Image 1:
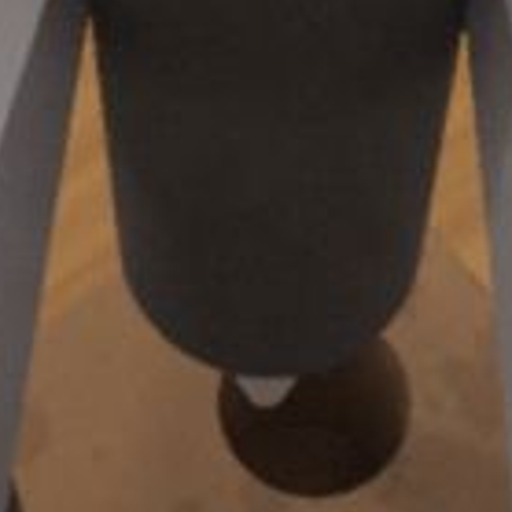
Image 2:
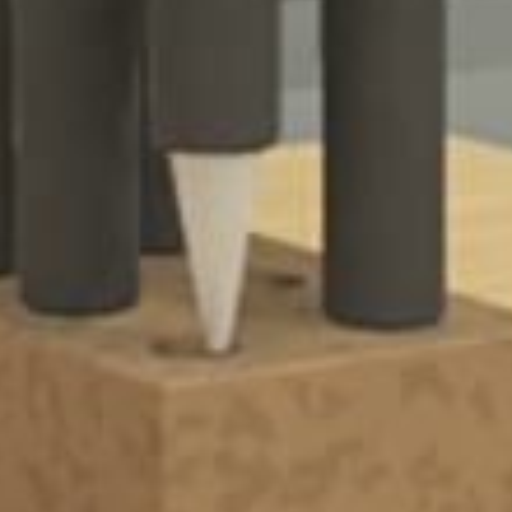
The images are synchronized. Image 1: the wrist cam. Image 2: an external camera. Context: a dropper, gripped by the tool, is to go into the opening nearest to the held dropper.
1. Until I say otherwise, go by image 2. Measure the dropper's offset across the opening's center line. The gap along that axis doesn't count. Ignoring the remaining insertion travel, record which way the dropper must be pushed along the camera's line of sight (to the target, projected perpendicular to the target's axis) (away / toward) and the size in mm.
Away, 1 mm
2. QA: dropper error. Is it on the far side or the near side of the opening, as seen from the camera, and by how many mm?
Near side, 1 mm
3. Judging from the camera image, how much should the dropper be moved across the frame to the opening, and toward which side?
3 mm toward the left
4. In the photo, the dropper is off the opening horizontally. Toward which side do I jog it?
The left side
